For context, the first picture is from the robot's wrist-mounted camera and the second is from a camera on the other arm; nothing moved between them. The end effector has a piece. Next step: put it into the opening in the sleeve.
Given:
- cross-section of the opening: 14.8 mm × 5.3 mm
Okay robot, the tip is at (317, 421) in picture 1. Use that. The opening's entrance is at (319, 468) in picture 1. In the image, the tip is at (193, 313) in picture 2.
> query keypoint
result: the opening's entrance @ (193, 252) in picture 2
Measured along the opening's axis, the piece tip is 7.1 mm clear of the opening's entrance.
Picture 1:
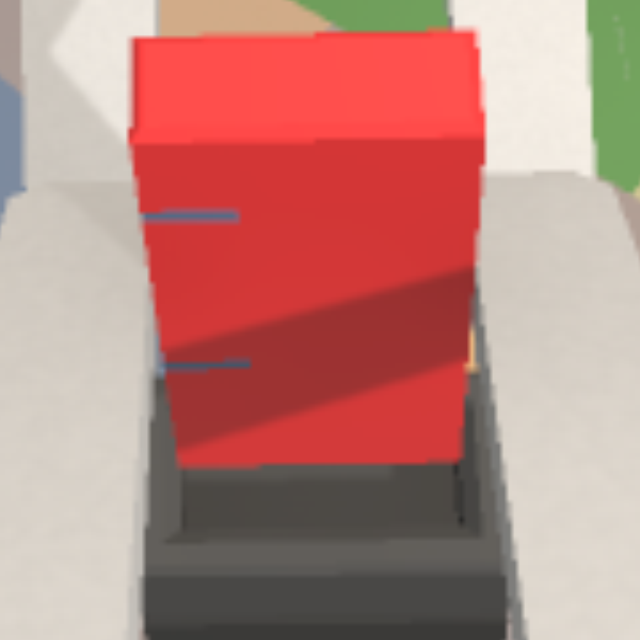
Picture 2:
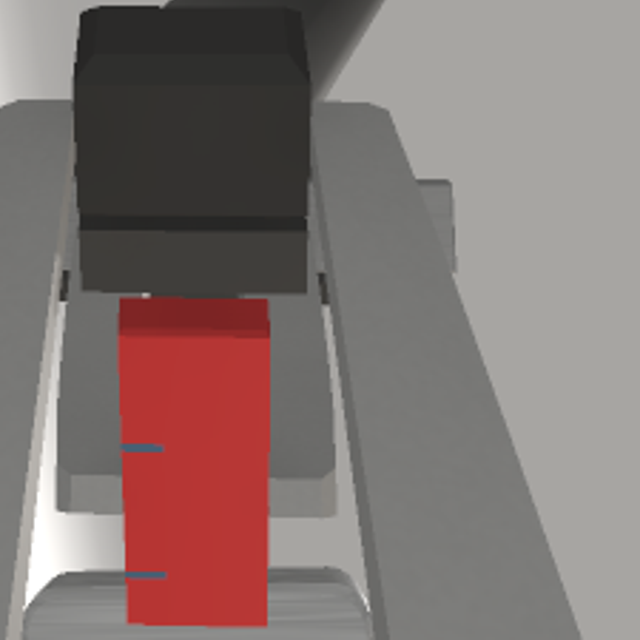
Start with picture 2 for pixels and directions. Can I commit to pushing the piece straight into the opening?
Yes. It's lined up and straight, so guide it straight in.
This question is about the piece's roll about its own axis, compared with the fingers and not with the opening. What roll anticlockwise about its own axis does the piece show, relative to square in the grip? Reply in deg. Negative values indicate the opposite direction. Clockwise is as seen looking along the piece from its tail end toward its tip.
0
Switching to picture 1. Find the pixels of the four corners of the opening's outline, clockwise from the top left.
(179, 419), (456, 414), (463, 519), (179, 523)
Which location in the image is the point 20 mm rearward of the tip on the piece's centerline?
(311, 264)
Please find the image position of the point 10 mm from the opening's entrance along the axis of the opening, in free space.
(316, 400)
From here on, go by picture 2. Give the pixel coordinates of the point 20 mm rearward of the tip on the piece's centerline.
(195, 473)
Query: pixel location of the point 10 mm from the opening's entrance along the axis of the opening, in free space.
(194, 337)
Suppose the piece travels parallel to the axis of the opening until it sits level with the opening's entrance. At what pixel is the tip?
(193, 252)
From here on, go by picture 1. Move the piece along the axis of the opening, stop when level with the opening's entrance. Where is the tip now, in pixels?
(319, 468)
